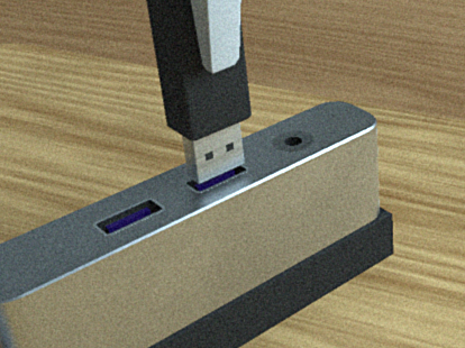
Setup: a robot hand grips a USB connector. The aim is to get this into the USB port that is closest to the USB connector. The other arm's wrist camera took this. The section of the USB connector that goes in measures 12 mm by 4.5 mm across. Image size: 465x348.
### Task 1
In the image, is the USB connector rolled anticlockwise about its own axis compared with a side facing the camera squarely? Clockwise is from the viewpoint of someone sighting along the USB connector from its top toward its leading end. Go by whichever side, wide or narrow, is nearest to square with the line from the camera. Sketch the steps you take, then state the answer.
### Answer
Across its leading end, its midline runs from (193, 180) to (239, 160)
Square to the camera, that would run from (188, 174) to (244, 166)
So it's rolled about 30° anticlockwise
Answer: Yes

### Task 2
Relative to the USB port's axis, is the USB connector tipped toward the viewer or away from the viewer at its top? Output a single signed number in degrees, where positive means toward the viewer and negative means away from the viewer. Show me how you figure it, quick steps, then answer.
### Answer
Leading end at (216, 170)
20 mm back along its center line: (205, 88)
If it were straight, that would be at (205, 88)
The difference has a component of 0.3 px away from the viewer
At about 2.12 px/mm, that's 0.3 / 2.12 = 0.1 mm
Its top leans asin(0.1 / 20) = 0° that way
Answer: 0

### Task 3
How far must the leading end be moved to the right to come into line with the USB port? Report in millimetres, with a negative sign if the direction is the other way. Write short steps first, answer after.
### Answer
Leading end at (216, 170), USB port at (216, 176)
Gap along the axis ≈ 1.8 mm
Pushed straight in, it lands at (217, 177)
Its miss has a component of 0.8 px to the right
Scale that way ≈ 4.65 px/mm
Offset = 0.8 / 4.65 = 0.2 mm
Answer: -0.2

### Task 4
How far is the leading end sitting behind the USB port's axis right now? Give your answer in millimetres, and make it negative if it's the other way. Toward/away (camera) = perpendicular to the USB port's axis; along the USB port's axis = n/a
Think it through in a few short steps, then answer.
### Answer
Leading end at (216, 170), USB port at (216, 176)
Gap along the axis ≈ 1.8 mm
Pushed straight in, it lands at (217, 177)
Its miss has a component of 0.8 px toward the viewer
Scale that way ≈ 2.37 px/mm
Offset = 0.8 / 2.37 = 0.3 mm
Answer: -0.3

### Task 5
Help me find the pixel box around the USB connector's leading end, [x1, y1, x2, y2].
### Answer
[187, 156, 245, 184]

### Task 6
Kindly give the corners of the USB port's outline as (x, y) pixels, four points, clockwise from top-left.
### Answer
(185, 183), (233, 161), (247, 169), (198, 192)

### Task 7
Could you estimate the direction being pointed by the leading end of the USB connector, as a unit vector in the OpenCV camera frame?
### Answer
[0.01, 0.87, 0.50]

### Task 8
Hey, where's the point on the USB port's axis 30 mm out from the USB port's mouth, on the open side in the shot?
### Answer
(199, 52)
